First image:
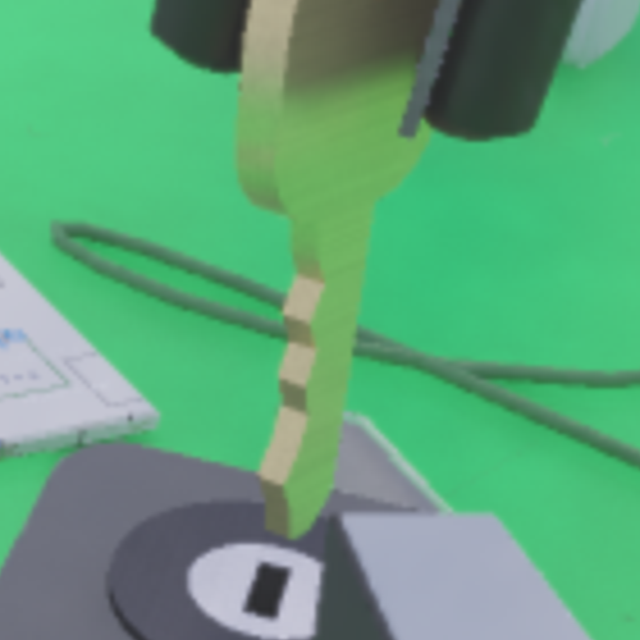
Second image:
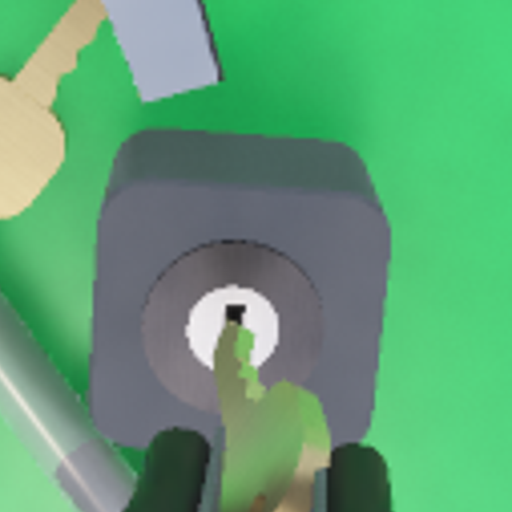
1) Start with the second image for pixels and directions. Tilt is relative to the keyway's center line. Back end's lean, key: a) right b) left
a

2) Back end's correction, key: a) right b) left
b

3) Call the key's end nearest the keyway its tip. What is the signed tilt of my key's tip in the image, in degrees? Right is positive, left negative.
-5°

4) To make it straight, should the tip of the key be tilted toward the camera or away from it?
The tip should be tilted 7° away from the camera.

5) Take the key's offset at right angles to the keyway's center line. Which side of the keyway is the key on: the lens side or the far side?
the lens side

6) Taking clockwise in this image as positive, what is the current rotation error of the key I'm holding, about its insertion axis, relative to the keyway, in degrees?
+27°

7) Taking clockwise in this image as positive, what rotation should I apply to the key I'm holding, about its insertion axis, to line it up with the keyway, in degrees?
-27°
